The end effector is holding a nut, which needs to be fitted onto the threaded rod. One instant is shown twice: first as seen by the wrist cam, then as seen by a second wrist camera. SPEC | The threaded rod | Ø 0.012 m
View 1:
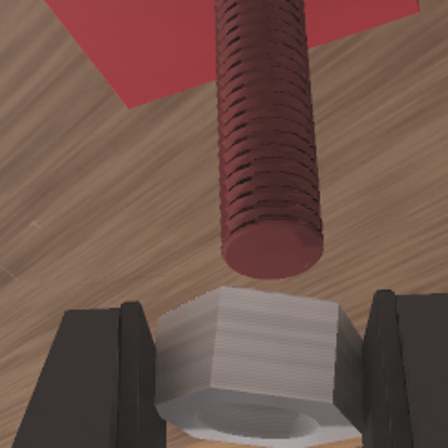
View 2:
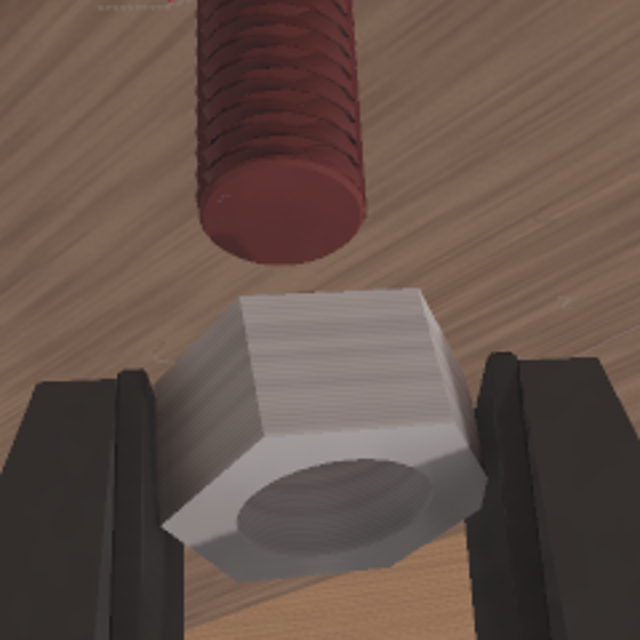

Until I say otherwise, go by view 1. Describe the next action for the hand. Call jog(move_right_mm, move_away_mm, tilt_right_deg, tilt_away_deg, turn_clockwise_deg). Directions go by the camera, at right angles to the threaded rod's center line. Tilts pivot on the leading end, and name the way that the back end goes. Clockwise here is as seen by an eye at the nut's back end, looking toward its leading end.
jog(1.3, 3.1, 8, -4, 0)
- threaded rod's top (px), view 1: (273, 255)
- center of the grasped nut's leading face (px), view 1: (265, 329)
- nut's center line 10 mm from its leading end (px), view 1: (256, 420)
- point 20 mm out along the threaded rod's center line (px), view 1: (282, 419)
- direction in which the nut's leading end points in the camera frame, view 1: [0.09, -0.95, 0.29]
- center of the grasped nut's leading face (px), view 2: (308, 379)
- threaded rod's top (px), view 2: (282, 219)
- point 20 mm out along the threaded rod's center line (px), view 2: (290, 482)
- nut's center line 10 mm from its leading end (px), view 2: (334, 508)
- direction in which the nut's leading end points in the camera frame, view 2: [-0.17, -0.88, 0.45]
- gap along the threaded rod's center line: 11 mm
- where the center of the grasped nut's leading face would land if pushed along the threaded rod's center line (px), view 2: (303, 245)
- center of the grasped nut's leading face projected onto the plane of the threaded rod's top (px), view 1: (260, 240)
